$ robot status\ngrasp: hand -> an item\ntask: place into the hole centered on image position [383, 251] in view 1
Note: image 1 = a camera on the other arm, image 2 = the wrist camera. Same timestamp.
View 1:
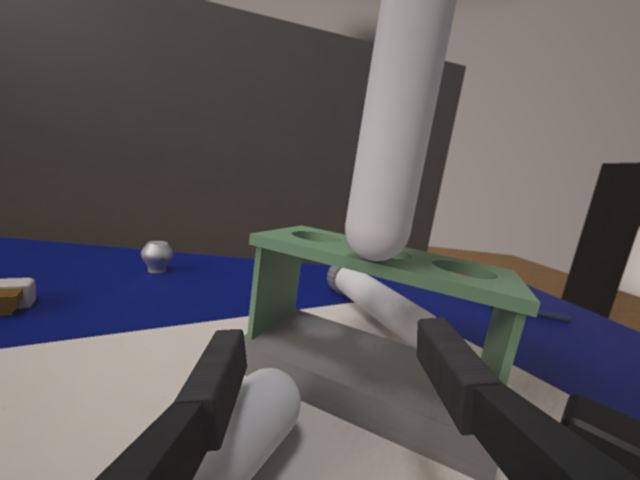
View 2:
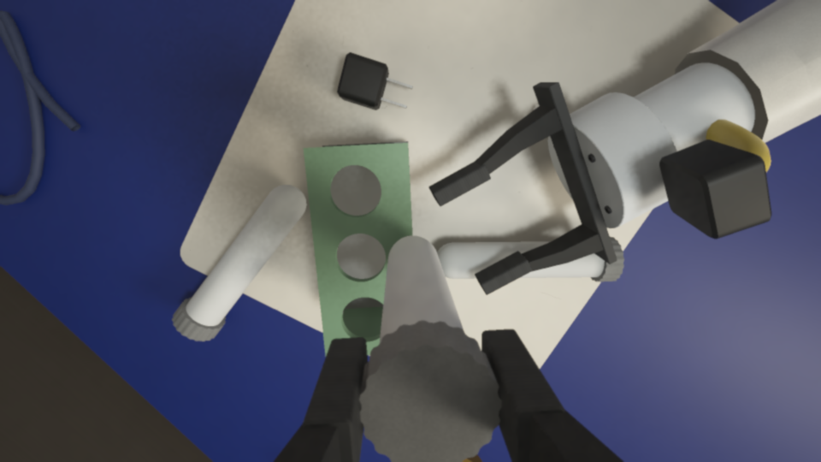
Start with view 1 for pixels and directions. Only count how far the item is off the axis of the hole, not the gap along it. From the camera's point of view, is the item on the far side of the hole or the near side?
The near side

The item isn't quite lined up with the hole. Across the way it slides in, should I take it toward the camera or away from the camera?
away
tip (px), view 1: (371, 259)
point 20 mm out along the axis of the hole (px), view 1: (390, 211)
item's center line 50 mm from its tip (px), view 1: (394, 133)
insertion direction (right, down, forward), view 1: [-0.14, 0.97, 0.18]
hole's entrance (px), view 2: (360, 258)
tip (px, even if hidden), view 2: (412, 253)
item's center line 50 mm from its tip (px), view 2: (416, 286)
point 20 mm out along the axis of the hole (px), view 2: (356, 269)
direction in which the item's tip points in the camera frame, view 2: [-0.03, -0.22, 0.98]
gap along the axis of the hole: 0.0013 m
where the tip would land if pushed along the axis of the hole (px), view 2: (412, 253)
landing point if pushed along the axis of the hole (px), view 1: (371, 262)
